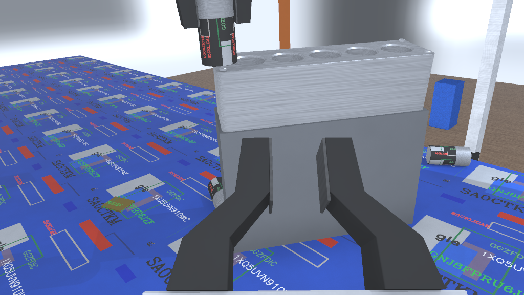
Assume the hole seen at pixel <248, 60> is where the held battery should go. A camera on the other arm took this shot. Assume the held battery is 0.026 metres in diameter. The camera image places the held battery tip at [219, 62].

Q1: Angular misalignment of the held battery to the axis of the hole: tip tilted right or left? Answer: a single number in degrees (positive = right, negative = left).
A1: 1
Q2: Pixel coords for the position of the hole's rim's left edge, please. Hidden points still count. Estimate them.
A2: [232, 61]
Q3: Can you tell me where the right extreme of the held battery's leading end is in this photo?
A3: [237, 61]
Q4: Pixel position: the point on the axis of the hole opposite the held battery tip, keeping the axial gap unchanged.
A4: [248, 49]
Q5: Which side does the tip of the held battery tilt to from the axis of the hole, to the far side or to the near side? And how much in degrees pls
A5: near side, 4°
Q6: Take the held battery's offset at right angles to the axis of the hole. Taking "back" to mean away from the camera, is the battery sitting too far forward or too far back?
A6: too far forward
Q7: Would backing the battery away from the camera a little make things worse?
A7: No
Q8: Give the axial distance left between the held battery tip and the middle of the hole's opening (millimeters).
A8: 9.3 mm
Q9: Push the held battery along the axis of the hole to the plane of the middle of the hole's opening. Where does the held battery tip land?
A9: [220, 74]
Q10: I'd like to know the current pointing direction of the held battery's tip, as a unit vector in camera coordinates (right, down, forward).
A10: [0.05, 0.90, 0.44]
